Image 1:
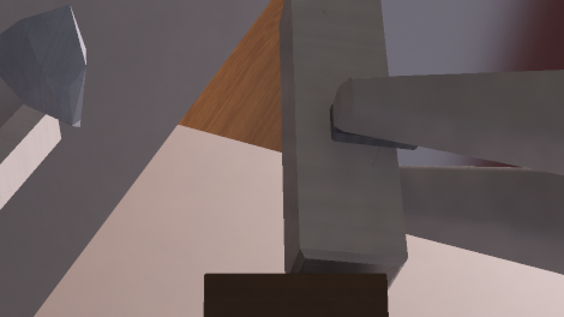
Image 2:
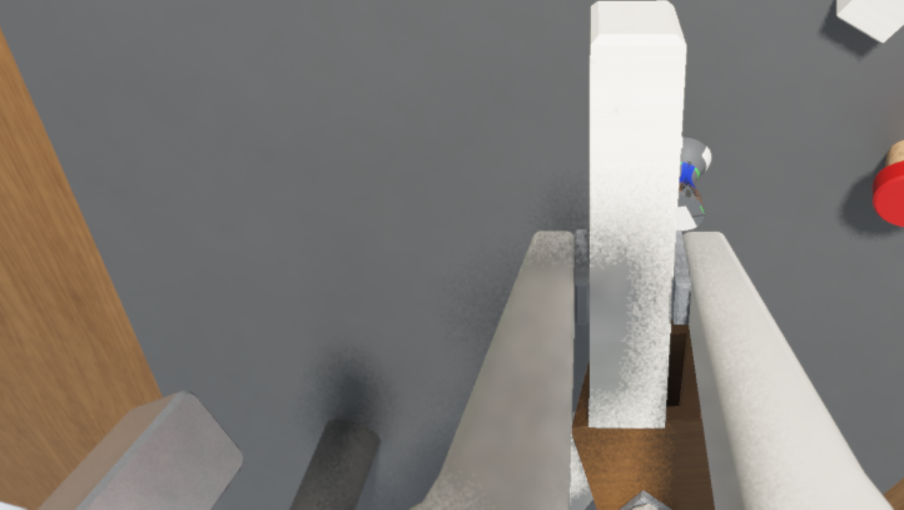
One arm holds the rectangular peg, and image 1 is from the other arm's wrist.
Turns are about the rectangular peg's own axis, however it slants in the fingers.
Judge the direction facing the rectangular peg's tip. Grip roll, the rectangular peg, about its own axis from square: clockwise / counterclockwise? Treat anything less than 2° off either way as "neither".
neither
